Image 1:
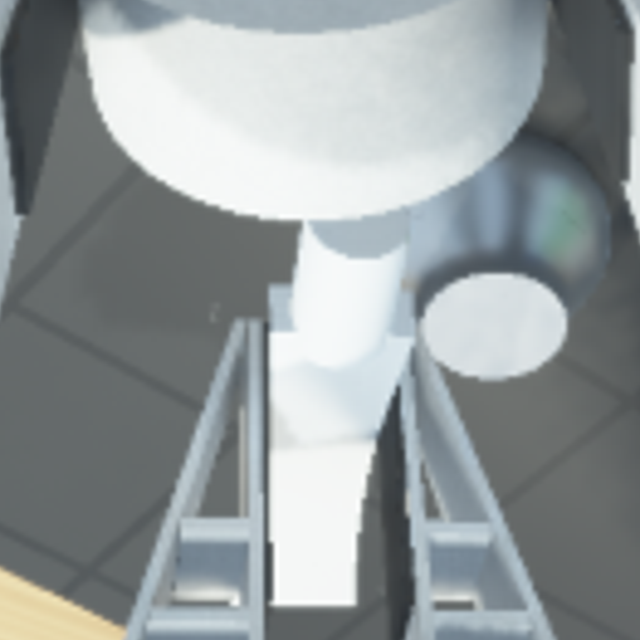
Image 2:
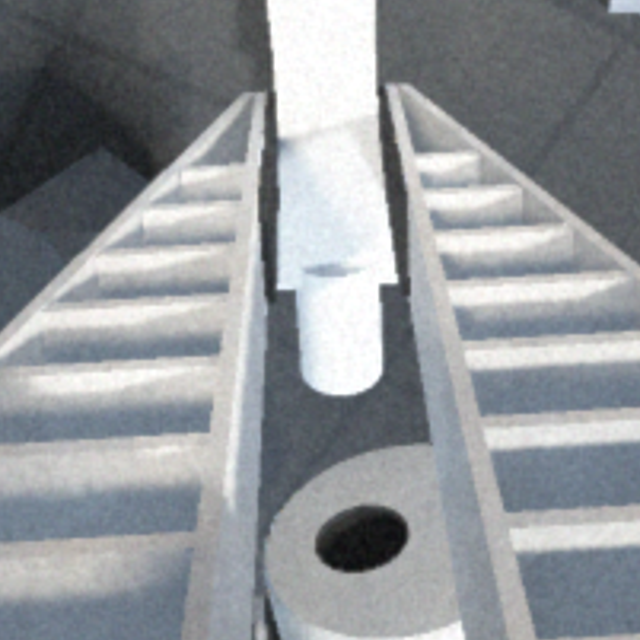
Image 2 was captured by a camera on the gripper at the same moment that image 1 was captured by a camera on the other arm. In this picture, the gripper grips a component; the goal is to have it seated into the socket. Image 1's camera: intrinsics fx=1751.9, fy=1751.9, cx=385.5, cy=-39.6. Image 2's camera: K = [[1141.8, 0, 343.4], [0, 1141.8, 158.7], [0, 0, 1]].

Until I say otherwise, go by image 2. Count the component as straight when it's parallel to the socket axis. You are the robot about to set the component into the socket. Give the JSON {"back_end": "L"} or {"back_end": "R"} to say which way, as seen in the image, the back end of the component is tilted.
{"back_end": "R"}

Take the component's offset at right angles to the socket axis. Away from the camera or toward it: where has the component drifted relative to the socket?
Away from it

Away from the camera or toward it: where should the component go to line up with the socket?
Toward it

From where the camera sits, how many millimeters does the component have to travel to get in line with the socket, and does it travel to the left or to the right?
2.6 mm, to the left

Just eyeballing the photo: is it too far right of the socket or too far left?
It's too far right.
